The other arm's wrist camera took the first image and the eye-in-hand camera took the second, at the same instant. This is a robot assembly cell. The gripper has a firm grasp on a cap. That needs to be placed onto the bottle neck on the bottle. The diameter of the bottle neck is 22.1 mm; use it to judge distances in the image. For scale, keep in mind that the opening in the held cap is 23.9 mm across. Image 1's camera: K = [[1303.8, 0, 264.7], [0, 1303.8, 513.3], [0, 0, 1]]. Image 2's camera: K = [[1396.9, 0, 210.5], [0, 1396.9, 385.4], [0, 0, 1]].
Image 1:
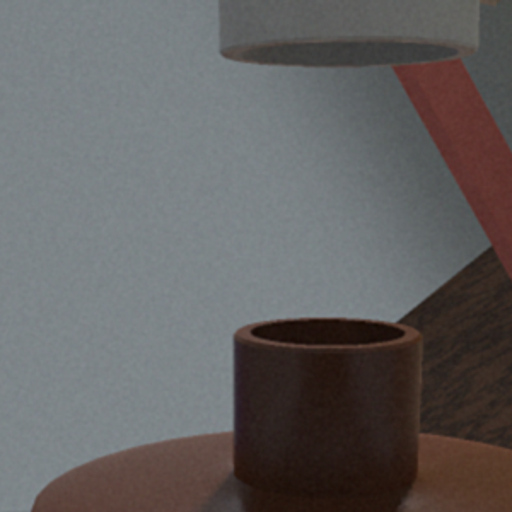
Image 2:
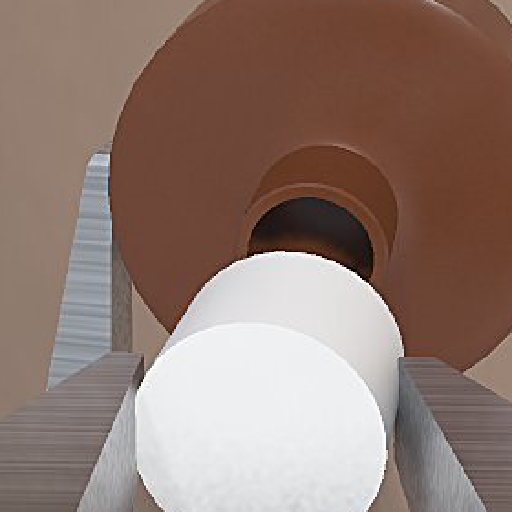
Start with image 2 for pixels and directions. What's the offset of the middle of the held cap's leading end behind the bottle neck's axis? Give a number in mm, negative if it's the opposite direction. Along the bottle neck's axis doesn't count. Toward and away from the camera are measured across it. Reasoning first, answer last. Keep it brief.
Image 2: leading end at (290, 359), bottle neck at (310, 257)
Image 1: leading end at (347, 54), bottle neck at (327, 331)
Let g be the gap along the axis, d the offset away from image 2's camera, and s the offset to the right in image 2
s ≈ 1.8 mm
In image 2 it looks 12.5 mm out along the axis: 0.41 g + 0.91 d - 0.01 s = 12.5
In image 1 it looks 29.9 mm out along the axis: 0.99 g - 0.16 d - 0.04 s = 29.9
Solving: g = 30.3 mm, d = 0.1 mm
Answer: 0.1

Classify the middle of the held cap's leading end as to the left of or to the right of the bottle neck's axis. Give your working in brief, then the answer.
Leading end at (290, 359), bottle neck at (310, 257)
Gap along the axis ≈ 30.4 mm
Pushed straight on, it lands at (322, 263)
Its miss has a component of 13.0 px to the right
Scale that way ≈ 7.06 px/mm
Offset = 13.0 / 7.06 = 1.8 mm
Answer: right

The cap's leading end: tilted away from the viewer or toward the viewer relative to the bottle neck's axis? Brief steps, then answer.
Leading end at (290, 359)
20 mm back along its center line: (262, 428)
If it were straight, that would be at (264, 440)
The difference has a component of 10.6 px toward the viewer
At about 7.74 px/mm, that's 10.6 / 7.74 = 1.4 mm
Its back end leans asin(1.4 / 20) = 4° that way, so its leading end points away from the viewer
Answer: away

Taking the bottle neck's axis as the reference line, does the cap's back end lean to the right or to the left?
left
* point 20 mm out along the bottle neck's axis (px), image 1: (330, 153)
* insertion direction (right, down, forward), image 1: [0.00, 0.95, 0.30]
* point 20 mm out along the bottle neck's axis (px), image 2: (289, 317)
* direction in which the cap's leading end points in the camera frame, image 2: [0.21, -0.40, 0.89]
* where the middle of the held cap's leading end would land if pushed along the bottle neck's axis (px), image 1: (342, 332)
